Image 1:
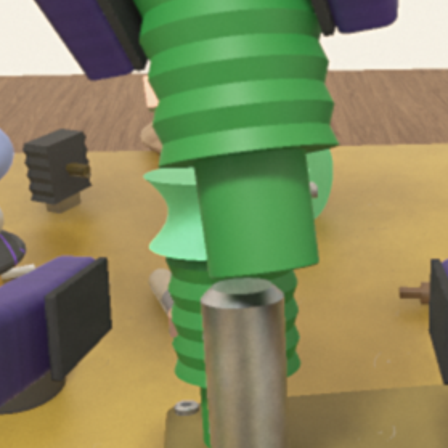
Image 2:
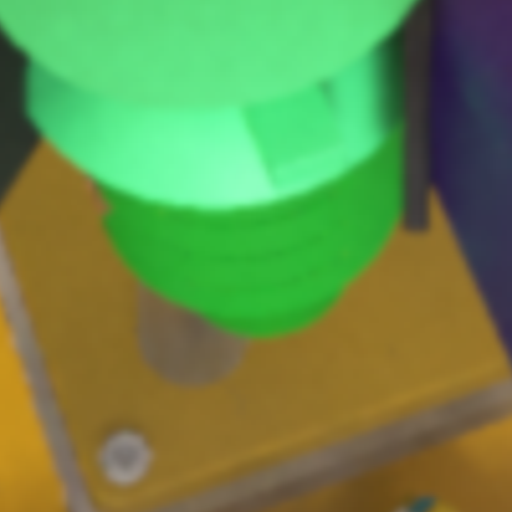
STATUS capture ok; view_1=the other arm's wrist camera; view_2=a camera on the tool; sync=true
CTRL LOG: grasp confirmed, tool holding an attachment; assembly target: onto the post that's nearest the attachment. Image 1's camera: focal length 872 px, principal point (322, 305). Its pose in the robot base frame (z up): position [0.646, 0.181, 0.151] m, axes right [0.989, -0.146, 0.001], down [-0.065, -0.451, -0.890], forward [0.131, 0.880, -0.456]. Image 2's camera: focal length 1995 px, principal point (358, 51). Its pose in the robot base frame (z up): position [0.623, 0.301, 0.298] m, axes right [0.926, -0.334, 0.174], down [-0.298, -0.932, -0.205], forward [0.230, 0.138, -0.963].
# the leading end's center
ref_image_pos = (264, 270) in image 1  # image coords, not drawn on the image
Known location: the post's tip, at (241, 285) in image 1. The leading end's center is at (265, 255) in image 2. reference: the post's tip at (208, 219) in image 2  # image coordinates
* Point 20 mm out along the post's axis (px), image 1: (235, 172)
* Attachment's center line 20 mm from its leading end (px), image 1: (248, 150)
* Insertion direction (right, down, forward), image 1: [0.03, 0.96, 0.28]
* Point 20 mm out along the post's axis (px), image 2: (216, 158)
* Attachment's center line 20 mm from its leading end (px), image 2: (250, 168)
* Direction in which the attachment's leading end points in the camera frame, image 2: [0.03, 0.51, 0.86]
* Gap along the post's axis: 4.3 mm
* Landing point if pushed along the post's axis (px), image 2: (262, 266)
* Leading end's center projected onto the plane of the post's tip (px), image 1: (265, 295)
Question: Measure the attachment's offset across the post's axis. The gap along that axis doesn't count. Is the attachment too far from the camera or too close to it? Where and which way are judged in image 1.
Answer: Too close to the camera, by 6.7 mm.
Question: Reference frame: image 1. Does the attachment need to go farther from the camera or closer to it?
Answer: Farther from the camera, by 6.7 mm.
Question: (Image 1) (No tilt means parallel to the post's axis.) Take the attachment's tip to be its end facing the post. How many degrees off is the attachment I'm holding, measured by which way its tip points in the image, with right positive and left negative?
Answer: 5°
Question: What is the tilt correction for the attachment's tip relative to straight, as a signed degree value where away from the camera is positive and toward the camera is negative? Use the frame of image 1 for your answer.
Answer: +10°
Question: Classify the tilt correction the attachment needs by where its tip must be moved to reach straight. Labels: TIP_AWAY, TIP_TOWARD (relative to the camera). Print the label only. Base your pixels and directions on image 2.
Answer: TIP_AWAY
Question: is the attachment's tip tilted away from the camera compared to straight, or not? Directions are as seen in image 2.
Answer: no
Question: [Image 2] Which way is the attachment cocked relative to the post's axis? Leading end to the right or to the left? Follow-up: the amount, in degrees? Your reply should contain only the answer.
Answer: Right, 9 deg
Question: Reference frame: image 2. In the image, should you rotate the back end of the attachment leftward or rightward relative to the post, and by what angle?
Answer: Rightward, 9°
